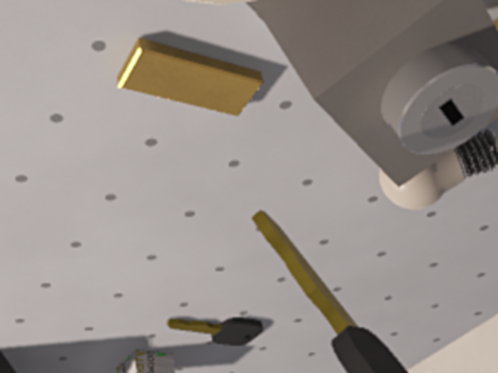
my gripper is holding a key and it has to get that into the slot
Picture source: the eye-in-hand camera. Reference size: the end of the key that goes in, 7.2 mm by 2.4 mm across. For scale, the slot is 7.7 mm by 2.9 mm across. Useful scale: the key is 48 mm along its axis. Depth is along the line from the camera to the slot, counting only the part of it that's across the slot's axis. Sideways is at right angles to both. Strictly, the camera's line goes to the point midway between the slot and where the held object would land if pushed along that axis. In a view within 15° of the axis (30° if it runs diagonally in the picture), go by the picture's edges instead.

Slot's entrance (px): [451, 112]
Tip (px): [258, 214]
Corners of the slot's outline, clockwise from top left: [438, 107], [450, 98], [464, 117], [452, 126]
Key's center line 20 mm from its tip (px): [324, 300]
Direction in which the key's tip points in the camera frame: [-0.54, -0.65, 0.53]
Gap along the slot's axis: 4.1 mm
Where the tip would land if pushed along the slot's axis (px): [250, 198]
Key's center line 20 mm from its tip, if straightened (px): [298, 303]
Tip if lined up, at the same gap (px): [463, 126]
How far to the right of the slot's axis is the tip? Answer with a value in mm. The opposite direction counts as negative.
-41.2
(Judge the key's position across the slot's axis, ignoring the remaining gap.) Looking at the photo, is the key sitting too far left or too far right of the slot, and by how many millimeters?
Too far left, 41.2 mm
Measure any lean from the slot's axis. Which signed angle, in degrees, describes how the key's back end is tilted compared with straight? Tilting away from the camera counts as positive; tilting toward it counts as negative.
+15.4°
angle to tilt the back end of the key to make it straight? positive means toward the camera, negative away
+15.4°
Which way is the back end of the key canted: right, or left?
It's canted right.
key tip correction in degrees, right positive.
9.4
